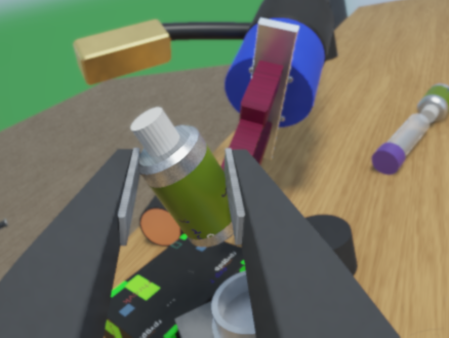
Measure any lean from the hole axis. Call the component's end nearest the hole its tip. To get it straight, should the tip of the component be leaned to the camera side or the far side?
Lean it 7° to the camera side.

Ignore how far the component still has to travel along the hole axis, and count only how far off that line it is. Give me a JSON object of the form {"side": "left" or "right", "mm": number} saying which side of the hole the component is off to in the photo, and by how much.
{"side": "left", "mm": 6}

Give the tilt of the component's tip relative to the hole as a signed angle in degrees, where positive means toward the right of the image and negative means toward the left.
+16°

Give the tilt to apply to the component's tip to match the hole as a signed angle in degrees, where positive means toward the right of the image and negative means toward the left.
-16°
